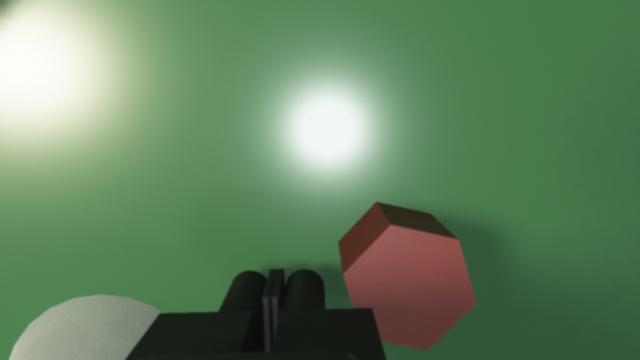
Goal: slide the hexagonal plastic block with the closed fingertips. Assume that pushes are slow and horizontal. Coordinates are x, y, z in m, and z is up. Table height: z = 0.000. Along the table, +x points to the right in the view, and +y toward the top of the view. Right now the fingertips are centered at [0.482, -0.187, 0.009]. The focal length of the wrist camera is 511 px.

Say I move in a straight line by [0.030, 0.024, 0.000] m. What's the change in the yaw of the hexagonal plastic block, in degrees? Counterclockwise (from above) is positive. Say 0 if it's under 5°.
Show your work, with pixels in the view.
The push goes from [278, 303] to [377, 227].
In the view, it goes mostly right.
The center of mass is at [400, 269]. Projected to the push's height, it's at [396, 261].
The push's line passes above the center of mass.
Pushing right, above the center of mass, turns it clockwise.
Answer: -26

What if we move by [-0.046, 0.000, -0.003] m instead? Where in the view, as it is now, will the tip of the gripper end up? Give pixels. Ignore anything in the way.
[134, 300]
